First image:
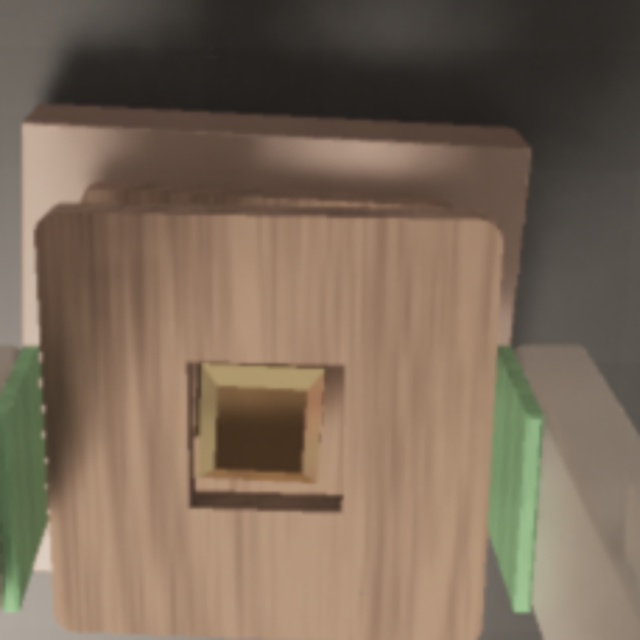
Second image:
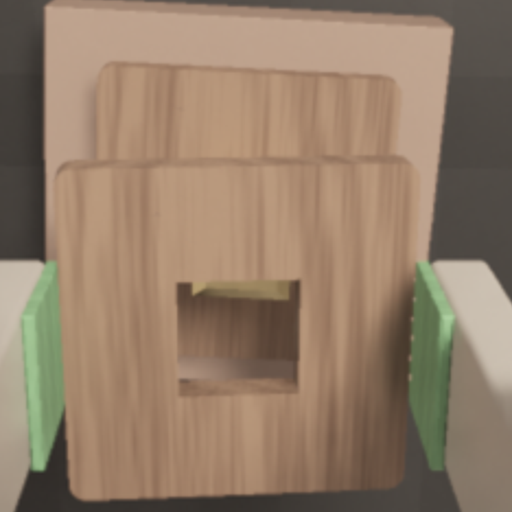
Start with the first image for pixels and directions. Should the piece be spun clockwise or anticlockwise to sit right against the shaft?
clockwise

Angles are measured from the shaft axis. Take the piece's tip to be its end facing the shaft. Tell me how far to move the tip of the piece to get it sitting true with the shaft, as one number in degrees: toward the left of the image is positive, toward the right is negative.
5°

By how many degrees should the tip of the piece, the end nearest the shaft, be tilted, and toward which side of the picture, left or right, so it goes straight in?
5° to the left

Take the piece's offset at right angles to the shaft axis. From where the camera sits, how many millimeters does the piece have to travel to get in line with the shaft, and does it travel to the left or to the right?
1.1 mm, to the left

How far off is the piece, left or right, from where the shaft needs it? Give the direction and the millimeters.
1.1 mm right

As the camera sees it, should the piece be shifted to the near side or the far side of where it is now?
the far side

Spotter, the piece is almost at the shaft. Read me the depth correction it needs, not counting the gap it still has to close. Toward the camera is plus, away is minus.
-6.2 mm
